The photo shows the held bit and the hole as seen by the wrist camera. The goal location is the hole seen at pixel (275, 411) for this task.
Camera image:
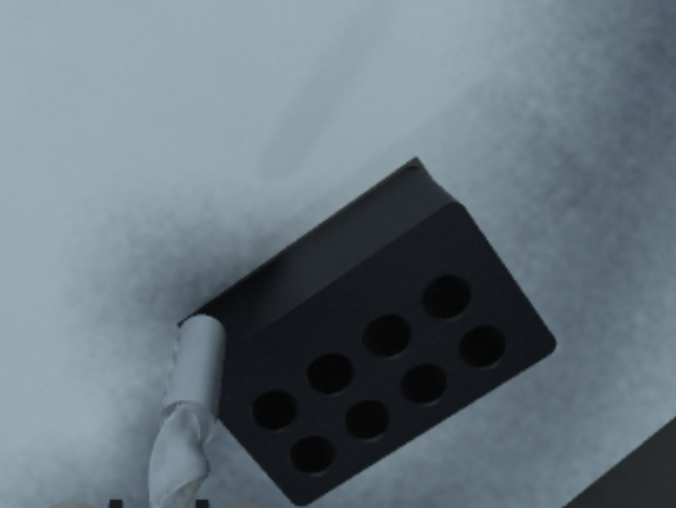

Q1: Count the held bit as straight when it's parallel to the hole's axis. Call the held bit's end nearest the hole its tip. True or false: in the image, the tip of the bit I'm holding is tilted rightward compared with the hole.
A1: True
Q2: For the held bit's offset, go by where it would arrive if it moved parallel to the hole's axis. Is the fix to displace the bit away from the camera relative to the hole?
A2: Yes
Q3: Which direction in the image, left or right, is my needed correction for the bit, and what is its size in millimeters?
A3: Right, 13.9 mm
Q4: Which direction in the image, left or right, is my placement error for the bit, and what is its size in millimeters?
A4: Left, 13.9 mm
